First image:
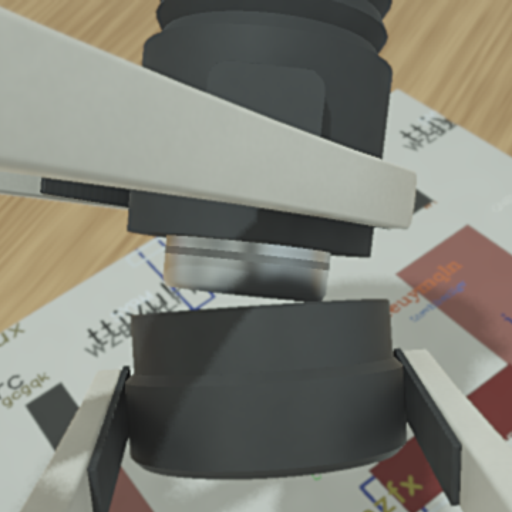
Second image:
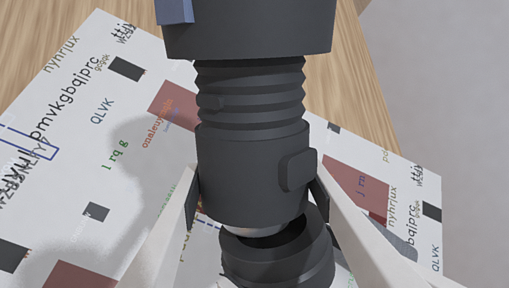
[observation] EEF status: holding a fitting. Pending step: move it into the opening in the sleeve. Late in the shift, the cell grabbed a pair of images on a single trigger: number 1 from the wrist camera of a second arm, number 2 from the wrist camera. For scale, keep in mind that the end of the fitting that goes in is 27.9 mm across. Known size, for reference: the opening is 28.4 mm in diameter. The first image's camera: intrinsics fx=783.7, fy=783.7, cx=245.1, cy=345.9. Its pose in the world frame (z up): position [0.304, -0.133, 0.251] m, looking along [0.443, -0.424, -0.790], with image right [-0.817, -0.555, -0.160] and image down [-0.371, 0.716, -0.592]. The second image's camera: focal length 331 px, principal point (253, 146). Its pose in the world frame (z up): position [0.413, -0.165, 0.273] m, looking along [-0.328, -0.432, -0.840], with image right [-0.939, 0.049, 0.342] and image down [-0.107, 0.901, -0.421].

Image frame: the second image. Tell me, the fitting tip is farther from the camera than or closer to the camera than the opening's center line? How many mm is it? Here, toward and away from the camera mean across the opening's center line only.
2 mm farther
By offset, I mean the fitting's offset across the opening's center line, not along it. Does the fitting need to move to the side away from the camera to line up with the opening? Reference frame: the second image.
No
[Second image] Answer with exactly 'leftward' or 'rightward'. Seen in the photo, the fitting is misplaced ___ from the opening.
leftward
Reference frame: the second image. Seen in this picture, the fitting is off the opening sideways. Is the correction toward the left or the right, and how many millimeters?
Toward the right, 5 mm
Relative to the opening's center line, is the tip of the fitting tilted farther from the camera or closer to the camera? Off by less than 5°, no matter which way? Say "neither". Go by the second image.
neither
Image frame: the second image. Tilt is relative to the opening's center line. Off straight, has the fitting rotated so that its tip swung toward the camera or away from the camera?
Toward the camera
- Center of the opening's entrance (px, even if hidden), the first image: (259, 307)
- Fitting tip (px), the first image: (243, 293)
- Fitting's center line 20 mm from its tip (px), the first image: (256, 174)
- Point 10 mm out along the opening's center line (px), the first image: (255, 245)
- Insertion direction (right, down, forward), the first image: [0.06, 1.00, 0.03]
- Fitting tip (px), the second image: (255, 218)
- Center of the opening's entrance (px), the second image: (270, 224)
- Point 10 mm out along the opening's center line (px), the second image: (265, 202)
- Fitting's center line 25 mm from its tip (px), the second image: (253, 158)
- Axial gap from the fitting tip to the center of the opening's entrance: 3 mm
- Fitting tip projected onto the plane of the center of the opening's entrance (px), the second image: (256, 223)
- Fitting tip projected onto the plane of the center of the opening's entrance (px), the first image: (244, 308)
